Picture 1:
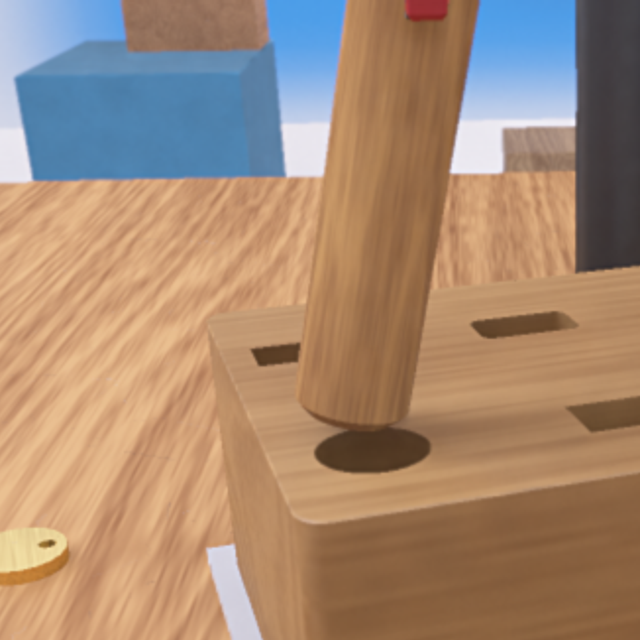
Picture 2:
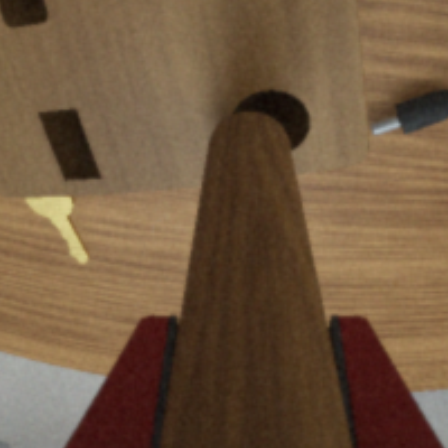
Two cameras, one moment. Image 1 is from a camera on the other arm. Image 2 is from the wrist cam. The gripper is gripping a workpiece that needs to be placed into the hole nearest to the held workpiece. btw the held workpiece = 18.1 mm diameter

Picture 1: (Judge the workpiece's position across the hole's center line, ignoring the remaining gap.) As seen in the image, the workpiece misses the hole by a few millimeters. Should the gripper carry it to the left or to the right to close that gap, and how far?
To the right, 3.1 mm
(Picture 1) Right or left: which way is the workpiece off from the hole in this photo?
It's off to the left.
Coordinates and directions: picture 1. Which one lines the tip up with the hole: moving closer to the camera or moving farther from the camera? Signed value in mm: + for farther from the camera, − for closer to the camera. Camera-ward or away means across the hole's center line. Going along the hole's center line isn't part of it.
-4.8
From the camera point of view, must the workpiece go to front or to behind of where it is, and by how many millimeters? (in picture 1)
To front, 4.8 mm
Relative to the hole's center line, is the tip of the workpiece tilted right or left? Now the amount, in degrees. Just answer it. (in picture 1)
left, 12.2°
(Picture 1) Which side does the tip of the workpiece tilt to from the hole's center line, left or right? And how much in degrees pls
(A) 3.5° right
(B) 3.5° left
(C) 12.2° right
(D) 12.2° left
D
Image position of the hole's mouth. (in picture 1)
(373, 449)
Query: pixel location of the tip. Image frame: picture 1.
(350, 412)
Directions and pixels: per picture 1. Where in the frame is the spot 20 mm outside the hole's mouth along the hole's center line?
(364, 326)
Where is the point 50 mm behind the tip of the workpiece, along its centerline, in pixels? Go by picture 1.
(399, 88)
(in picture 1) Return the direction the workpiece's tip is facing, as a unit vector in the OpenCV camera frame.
[-0.20, 0.88, 0.42]
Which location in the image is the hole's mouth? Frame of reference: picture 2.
(270, 124)
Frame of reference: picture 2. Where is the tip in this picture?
(249, 146)
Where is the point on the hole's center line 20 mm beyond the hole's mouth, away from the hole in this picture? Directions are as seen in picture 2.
(273, 178)
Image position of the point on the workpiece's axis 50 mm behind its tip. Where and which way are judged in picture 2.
(251, 282)
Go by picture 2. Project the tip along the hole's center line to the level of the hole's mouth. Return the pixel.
(249, 135)
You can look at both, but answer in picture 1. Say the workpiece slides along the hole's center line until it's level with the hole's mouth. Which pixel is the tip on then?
(352, 438)
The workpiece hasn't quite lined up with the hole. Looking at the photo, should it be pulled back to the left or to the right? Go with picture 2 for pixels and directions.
It should be pulled back to the right.
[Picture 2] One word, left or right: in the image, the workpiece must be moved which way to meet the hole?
right
